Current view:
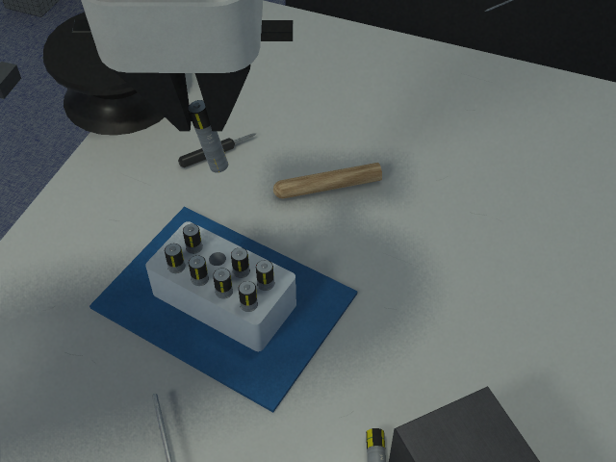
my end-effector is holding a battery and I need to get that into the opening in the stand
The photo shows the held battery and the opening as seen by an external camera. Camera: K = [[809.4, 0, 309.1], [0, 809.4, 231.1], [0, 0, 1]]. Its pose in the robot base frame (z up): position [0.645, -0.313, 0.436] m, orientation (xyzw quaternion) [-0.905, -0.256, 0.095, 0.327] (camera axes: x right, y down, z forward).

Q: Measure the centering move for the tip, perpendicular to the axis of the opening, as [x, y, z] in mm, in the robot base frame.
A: [-7.9, -4.2, 0.0]
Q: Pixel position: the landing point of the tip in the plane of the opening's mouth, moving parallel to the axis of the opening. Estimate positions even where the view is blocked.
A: [231, 259]
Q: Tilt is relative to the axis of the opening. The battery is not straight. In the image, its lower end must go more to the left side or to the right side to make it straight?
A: left
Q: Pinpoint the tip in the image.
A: [219, 166]
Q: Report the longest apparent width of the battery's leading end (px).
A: 18
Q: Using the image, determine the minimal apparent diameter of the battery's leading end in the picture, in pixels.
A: 12
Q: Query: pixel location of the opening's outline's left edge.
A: [208, 260]
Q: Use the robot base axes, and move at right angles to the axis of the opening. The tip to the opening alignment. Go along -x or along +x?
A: -x
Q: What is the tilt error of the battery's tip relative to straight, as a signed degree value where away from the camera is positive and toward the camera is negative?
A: -2.1°
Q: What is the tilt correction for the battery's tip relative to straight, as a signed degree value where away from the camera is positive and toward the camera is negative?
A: +2.1°
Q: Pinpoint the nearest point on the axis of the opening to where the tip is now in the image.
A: [203, 165]
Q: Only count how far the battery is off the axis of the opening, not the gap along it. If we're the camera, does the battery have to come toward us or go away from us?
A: away from us
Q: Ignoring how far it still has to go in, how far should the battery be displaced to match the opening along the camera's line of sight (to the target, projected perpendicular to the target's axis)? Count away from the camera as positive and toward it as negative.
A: +2.1 mm
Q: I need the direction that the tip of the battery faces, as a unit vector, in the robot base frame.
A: [0.15, 0.08, -0.99]
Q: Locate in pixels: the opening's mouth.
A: [217, 259]
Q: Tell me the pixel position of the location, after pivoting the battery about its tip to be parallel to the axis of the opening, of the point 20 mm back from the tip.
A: [216, 140]
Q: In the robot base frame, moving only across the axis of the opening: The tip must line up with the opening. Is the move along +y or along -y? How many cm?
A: 0.42 cm -y
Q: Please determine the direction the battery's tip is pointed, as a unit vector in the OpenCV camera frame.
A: [0.17, 0.64, 0.75]
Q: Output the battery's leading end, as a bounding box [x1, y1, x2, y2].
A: [210, 159, 228, 173]
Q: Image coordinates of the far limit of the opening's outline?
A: [216, 252]
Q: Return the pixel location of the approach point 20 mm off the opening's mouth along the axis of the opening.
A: [214, 238]
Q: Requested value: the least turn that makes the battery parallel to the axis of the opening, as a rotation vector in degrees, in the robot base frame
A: [-5, 8, 0]
